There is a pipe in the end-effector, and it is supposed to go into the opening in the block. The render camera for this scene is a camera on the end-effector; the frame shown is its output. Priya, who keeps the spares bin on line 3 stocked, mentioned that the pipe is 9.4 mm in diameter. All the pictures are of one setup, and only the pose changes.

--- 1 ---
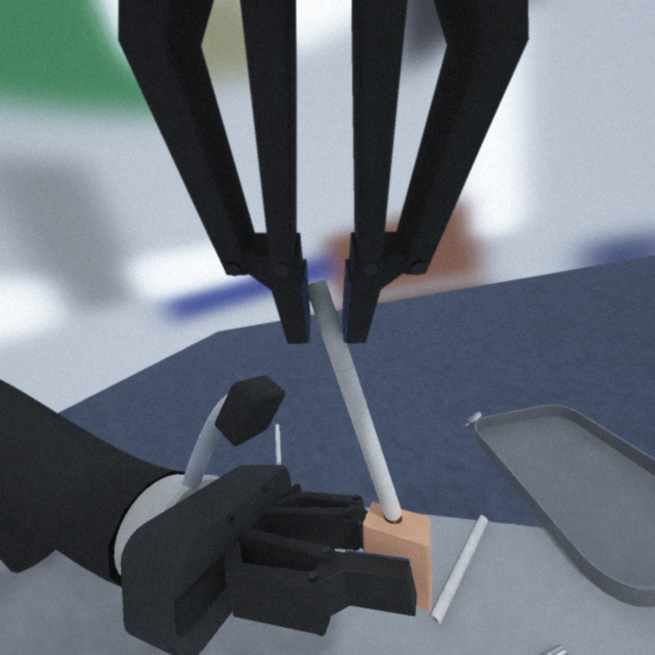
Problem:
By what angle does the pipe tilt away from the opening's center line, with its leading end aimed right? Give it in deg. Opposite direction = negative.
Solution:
13

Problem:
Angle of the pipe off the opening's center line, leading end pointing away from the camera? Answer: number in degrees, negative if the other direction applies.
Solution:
20

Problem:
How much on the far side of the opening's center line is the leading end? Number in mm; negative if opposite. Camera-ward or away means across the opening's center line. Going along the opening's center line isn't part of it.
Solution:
0.0
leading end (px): [392, 511]
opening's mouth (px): [392, 517]
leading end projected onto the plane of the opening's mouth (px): [392, 517]

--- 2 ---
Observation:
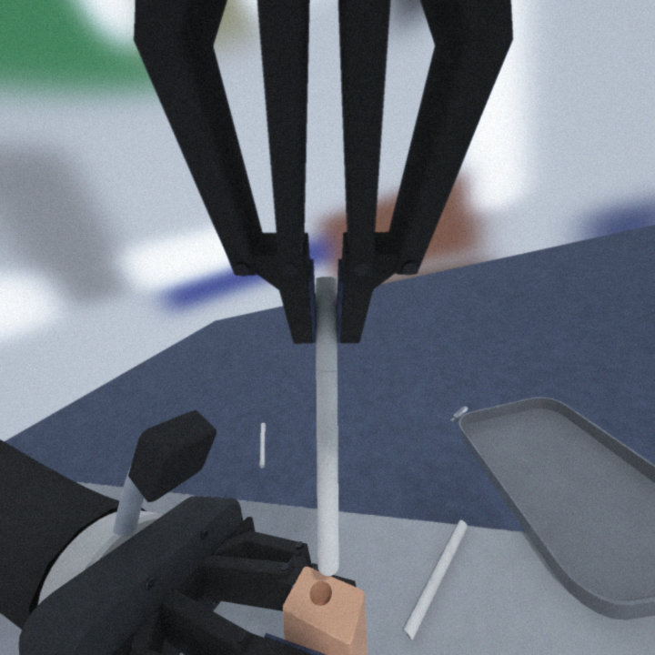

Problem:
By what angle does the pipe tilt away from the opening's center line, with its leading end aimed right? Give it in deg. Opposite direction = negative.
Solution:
-2

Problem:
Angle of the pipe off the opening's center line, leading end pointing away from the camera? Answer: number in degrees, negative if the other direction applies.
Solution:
0

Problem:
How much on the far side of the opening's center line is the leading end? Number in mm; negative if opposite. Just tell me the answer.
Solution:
-2.1
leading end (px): [328, 565]
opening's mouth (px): [320, 592]
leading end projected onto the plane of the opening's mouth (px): [329, 597]

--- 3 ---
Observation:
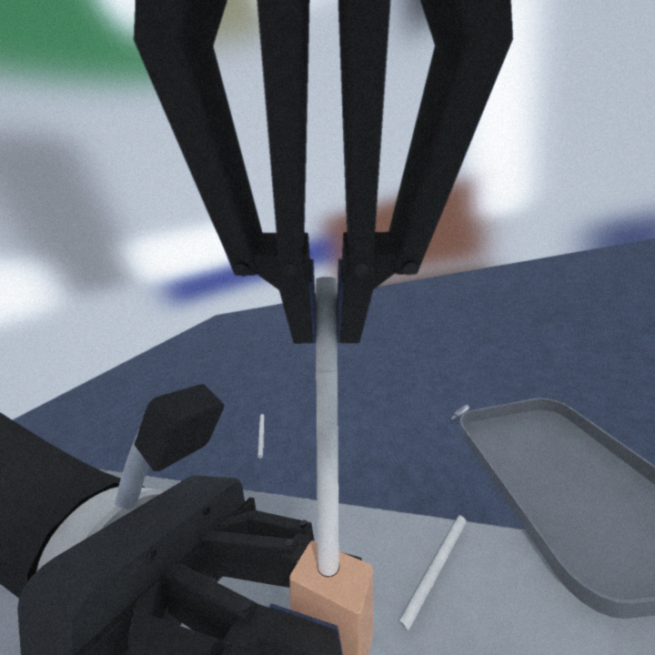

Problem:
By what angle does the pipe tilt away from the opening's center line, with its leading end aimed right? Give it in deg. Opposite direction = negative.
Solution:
0

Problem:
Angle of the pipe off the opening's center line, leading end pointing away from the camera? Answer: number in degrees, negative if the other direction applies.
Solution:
0

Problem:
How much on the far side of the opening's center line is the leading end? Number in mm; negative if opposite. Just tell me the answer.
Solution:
0.0
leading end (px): [328, 565]
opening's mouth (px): [328, 565]
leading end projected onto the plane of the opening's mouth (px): [328, 565]

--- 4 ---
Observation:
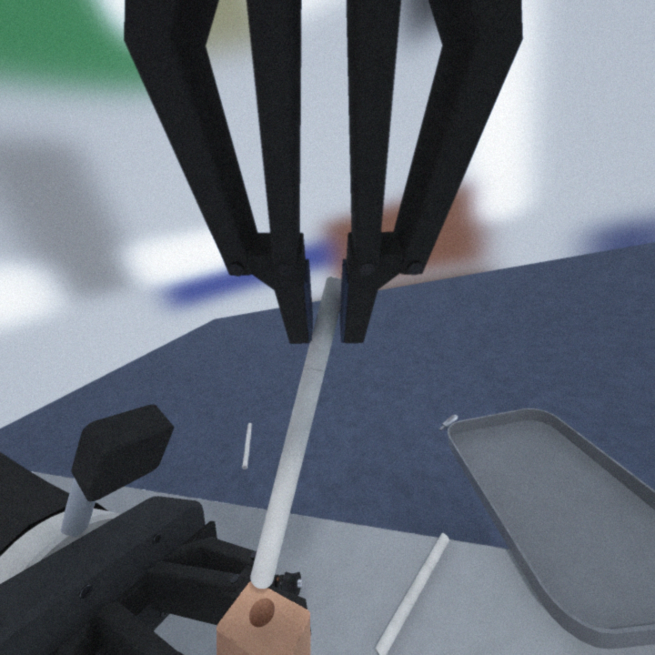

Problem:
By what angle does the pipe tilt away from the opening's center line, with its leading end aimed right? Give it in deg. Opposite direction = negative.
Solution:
-15

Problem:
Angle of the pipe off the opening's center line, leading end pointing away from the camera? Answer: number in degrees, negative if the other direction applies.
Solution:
0

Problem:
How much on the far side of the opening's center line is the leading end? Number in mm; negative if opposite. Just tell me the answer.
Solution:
0.1
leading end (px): [262, 576]
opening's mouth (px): [262, 611]
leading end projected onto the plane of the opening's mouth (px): [262, 611]

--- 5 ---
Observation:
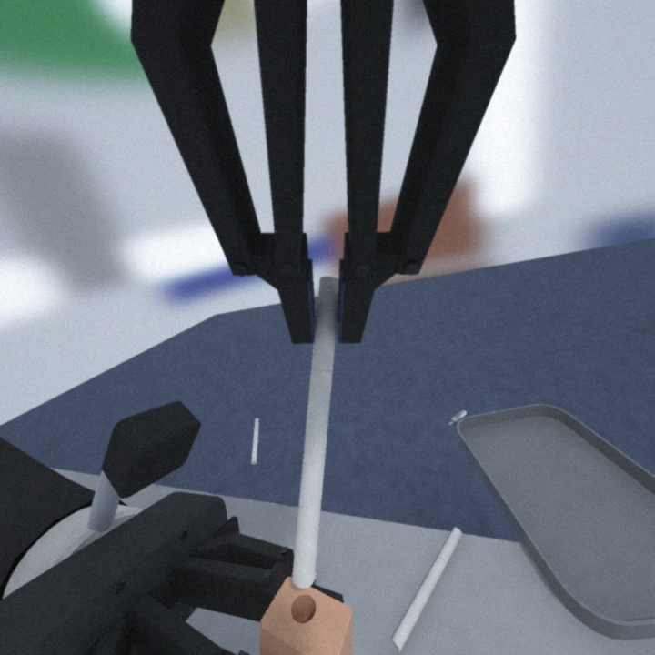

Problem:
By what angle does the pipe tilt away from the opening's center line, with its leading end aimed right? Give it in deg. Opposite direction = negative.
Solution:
-6

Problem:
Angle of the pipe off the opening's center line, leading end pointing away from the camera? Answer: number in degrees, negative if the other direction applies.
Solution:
-3

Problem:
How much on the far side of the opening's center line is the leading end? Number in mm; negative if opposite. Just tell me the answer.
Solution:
3.2
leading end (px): [303, 577]
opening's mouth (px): [303, 608]
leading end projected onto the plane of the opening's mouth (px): [303, 599]

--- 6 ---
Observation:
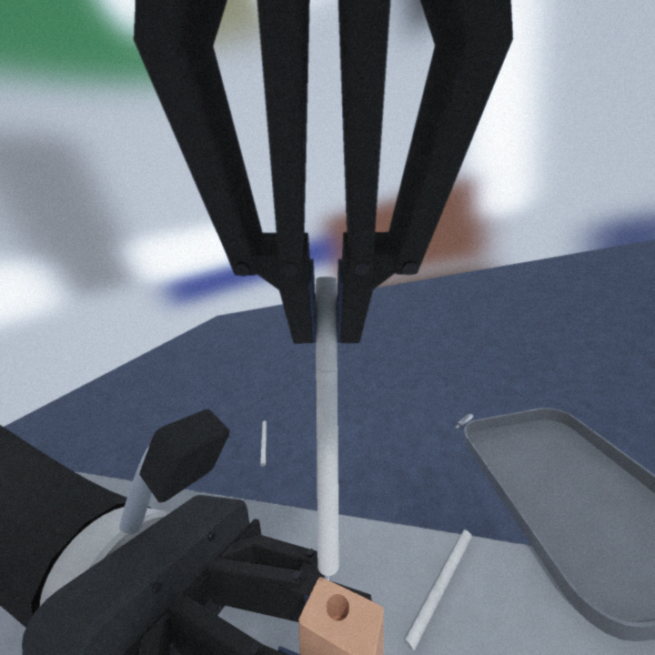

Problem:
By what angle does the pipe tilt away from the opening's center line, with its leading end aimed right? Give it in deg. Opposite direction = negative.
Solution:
0

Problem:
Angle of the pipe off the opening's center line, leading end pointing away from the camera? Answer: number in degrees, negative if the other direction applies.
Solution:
0

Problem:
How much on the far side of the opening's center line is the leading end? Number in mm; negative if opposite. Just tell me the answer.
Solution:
2.1
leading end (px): [328, 565]
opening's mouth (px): [337, 606]
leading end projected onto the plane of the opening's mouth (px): [328, 601]

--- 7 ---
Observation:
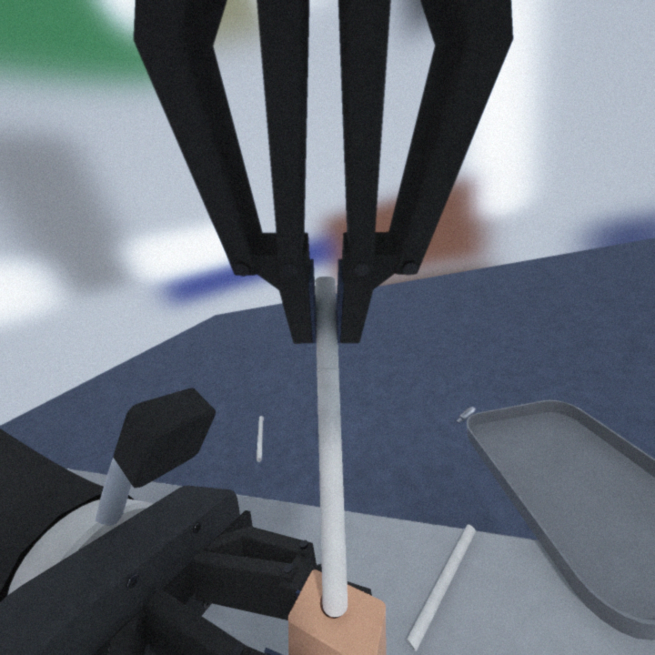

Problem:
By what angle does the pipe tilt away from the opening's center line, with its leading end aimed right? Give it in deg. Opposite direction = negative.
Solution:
2

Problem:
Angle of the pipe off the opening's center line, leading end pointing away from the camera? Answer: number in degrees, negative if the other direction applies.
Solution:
-9

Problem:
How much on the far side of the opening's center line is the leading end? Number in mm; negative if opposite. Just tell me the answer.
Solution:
-1.3
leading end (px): [335, 604]
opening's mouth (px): [333, 602]
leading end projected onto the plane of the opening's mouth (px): [335, 606]

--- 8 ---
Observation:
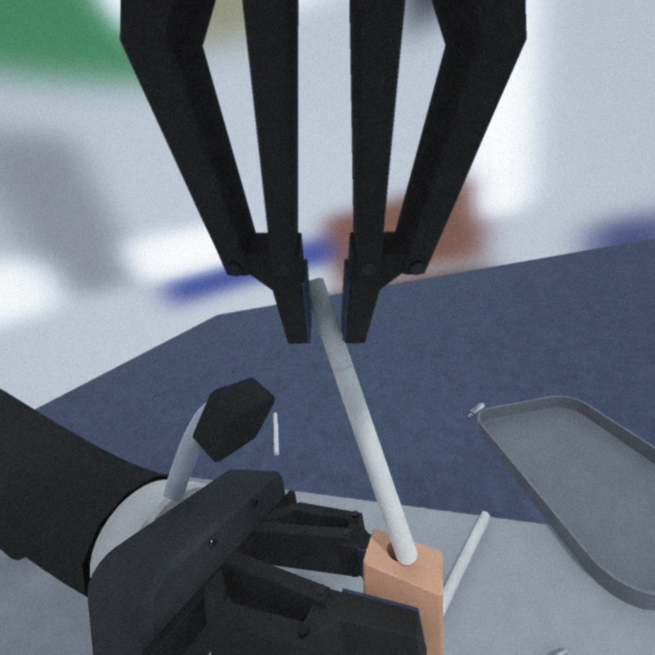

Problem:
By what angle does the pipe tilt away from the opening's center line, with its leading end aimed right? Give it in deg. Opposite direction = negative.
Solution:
18

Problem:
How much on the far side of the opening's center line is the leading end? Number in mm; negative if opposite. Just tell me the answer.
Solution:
-2.7
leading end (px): [406, 554]
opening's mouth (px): [398, 551]
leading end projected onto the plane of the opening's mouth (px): [406, 559]
